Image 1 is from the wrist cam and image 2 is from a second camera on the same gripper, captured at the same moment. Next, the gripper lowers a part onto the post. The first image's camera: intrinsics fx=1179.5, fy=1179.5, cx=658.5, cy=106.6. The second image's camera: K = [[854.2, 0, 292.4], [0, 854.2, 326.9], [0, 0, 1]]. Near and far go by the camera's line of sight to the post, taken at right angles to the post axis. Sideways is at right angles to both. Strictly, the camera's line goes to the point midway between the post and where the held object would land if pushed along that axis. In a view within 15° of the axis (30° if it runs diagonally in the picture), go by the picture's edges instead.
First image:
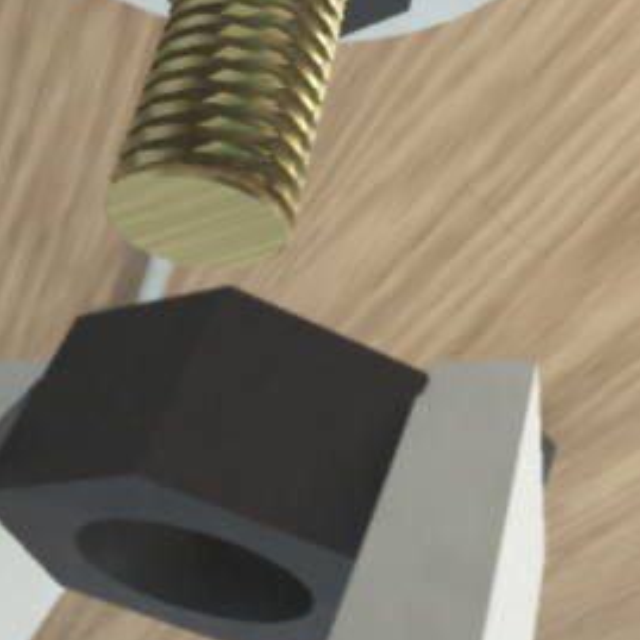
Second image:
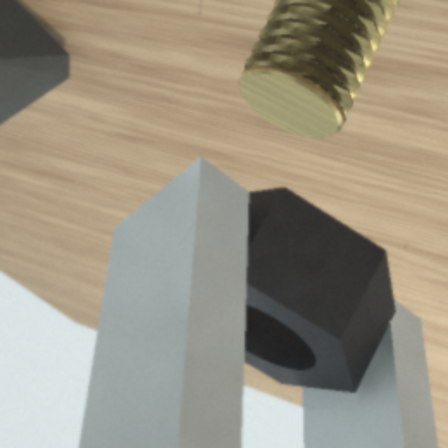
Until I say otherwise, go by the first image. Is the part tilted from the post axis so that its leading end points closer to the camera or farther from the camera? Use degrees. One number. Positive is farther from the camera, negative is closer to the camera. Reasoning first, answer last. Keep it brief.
Leading end at (272, 394)
10 mm back along its center line: (229, 495)
If it were straight, that would be at (249, 500)
The difference has a component of 0.5 px closer to the camera
At about 4.09 px/mm, that's 0.5 / 4.09 = 0.1 mm
Its rear end leans asin(0.1 / 10) = 1° that way, so its leading end points farther from the camera
Answer: 1
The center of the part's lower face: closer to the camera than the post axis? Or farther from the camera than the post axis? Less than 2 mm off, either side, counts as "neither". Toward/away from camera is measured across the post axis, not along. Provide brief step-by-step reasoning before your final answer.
The first image: leading end at (272, 394), post at (197, 225)
The second image: leading end at (305, 253), post at (288, 107)
Let g be the gap along the axis, d the offset away from the first image's camera, and s the offset to the right in the first image
s ≈ 10.9 mm
In the first image it looks 13.7 mm out along the axis: 0.86 g + 0.51 d - 0.02 s = 13.7
In the second image it looks 13.0 mm across the axis (right is positive): -0.78 d + 0.62 s = 13.0
Solving: g = 20.9 mm, d = -8.0 mm
Answer: Closer
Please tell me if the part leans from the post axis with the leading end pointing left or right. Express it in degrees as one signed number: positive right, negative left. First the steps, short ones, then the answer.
Leading end at (272, 394)
10 mm back along its center line: (229, 495)
If it were straight, that would be at (249, 500)
The difference has a component of 20.7 px left
At about 11.82 px/mm, that's 20.7 / 11.82 = 1.8 mm
Its rear end leans asin(1.8 / 10) = 10° that way, so its leading end points right
Answer: 10
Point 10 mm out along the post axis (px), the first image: (173, 308)
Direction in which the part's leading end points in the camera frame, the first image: [0.16, -0.72, 0.68]
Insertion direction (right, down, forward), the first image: [0.00, -0.78, 0.63]
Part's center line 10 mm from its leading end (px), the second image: (279, 300)
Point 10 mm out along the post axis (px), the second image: (265, 157)
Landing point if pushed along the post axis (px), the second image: (351, 149)
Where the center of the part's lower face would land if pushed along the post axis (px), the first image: (313, 208)
